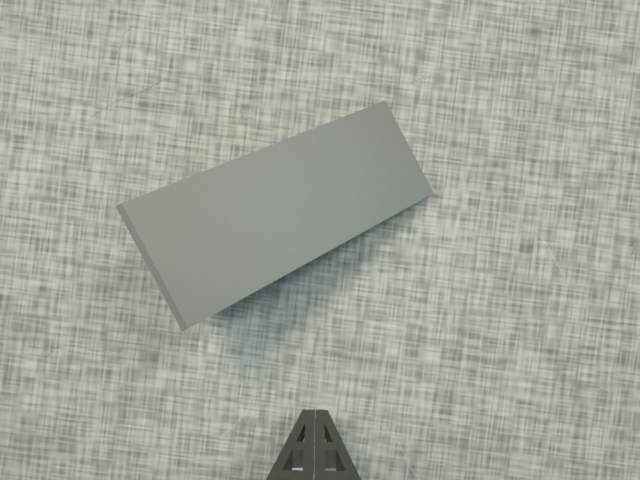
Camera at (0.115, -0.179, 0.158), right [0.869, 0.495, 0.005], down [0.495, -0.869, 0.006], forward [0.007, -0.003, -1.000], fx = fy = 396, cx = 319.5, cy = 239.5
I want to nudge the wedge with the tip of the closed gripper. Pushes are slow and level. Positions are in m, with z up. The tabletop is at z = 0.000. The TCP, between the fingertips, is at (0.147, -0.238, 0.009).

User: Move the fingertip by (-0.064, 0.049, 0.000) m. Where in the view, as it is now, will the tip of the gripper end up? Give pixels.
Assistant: (233, 217)

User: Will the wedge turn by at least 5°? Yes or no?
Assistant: Yes

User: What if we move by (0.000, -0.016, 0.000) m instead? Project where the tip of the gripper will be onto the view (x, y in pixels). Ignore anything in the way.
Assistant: (294, 451)

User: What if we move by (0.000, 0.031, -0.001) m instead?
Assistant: (356, 341)
